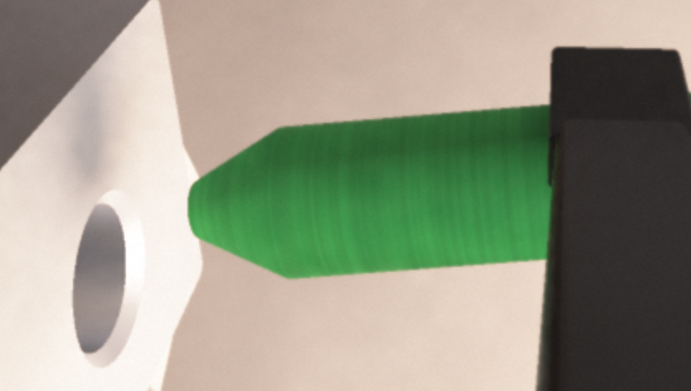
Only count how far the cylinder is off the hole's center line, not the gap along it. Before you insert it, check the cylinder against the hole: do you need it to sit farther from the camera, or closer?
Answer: Farther
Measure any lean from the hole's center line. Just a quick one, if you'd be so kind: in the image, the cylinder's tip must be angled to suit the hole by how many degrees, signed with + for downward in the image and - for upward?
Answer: -5°
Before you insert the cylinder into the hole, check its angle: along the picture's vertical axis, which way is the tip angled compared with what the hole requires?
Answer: Down
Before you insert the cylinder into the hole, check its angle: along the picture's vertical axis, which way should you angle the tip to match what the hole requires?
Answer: Up
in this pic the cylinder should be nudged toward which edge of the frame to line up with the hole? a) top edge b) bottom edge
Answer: b
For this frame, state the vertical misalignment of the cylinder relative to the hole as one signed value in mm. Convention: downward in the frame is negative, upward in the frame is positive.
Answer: +10.0 mm
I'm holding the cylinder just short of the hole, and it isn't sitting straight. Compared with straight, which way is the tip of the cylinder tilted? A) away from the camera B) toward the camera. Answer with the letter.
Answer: A
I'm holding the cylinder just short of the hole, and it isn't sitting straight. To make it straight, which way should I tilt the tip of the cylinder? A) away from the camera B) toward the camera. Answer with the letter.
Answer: B
